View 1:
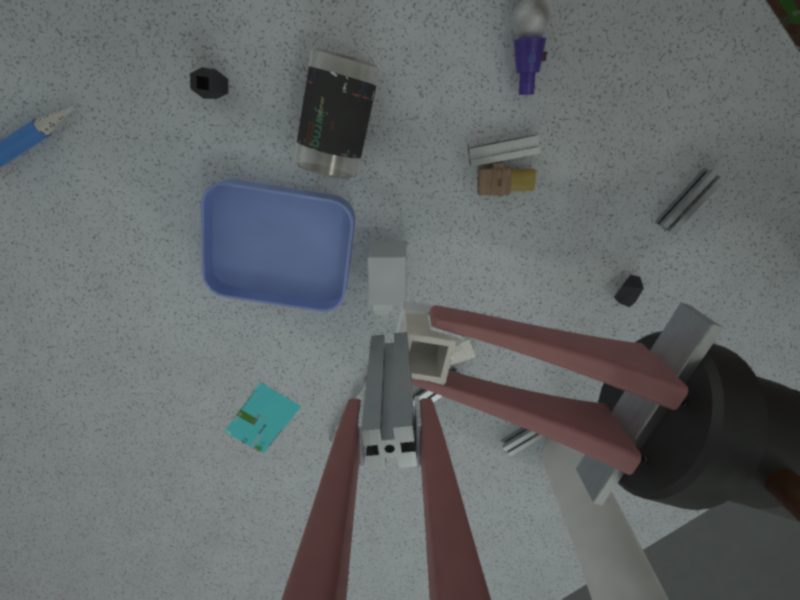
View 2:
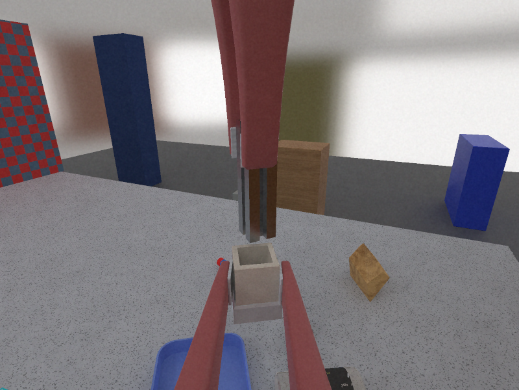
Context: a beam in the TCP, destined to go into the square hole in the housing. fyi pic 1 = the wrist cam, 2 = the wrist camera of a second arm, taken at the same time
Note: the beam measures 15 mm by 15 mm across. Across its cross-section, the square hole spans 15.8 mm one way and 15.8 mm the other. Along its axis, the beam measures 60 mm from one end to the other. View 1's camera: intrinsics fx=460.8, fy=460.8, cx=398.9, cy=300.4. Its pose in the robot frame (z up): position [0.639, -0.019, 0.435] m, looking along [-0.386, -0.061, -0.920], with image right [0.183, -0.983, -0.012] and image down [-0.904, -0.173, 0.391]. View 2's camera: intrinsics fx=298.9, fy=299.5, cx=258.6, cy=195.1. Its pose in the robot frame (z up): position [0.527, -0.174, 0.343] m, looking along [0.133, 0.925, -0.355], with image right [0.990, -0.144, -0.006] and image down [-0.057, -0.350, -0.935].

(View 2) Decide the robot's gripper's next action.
Twist the beam 17.0° clockwise, as seen from its rear end. Shift the beam 1.4 mm left and 16.2 mm toward the camera. Then slide it straight in.

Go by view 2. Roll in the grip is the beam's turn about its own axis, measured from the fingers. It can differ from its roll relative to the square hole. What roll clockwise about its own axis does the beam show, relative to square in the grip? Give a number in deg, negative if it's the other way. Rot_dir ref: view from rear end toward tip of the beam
-6.6

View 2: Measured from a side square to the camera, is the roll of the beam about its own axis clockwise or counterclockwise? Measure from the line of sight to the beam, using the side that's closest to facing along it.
counterclockwise
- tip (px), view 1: (391, 349)
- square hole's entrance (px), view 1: (426, 359)
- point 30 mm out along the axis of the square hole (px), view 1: (431, 400)
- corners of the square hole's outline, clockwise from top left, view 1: (412, 340), (448, 346), (440, 377), (404, 372)
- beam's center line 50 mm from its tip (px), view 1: (390, 427)
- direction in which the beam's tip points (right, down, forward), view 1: [-0.01, -0.39, 0.92]
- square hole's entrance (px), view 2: (254, 254)
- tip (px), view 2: (257, 233)
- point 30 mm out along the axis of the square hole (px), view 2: (253, 198)
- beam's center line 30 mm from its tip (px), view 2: (256, 181)
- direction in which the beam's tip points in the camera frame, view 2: [0.00, 0.93, 0.37]
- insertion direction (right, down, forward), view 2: [0.00, 0.93, 0.37]
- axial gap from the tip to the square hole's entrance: 2.9 mm
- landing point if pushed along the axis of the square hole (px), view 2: (257, 238)
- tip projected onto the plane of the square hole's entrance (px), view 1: (391, 346)

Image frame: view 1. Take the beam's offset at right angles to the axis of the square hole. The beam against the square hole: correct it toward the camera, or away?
away

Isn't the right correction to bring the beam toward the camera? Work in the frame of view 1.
No
